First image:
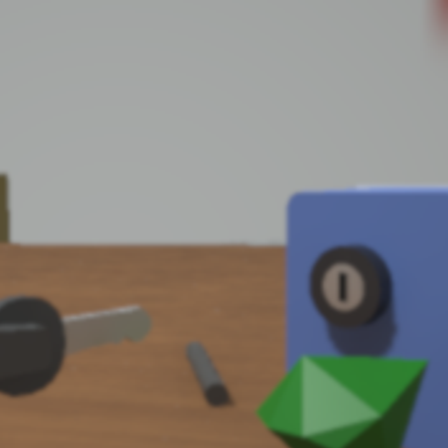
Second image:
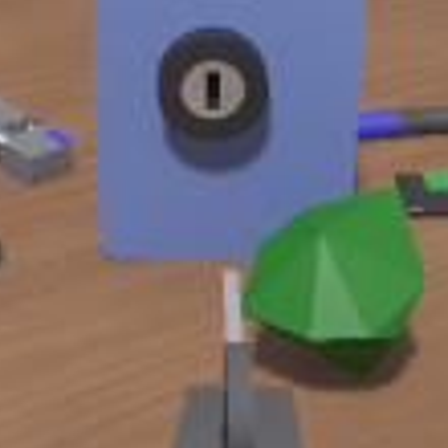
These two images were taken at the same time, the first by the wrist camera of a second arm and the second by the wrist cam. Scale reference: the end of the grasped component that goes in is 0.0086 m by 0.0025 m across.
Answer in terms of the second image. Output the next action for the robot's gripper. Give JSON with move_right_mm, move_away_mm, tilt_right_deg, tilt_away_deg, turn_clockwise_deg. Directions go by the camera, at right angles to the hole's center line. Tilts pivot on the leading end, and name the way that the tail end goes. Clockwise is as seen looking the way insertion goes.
{"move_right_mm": -0.3, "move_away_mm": 0.2, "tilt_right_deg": 0, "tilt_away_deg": 0, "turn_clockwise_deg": 0}
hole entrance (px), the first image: (343, 287)
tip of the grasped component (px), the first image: (148, 322)
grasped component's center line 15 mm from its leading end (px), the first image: (101, 331)
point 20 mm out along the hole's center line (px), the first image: (304, 294)
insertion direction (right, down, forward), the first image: [0.76, -0.11, 0.64]
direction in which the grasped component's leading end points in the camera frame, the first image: [0.76, -0.10, 0.64]
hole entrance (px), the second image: (213, 90)
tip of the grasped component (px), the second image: (228, 283)
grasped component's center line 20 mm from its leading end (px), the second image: (233, 350)
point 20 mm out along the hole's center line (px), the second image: (215, 127)
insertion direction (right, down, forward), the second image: [0.01, -0.46, 0.89]
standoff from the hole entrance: 84 mm
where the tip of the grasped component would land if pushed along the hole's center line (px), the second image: (214, 89)
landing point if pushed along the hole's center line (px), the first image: (343, 286)
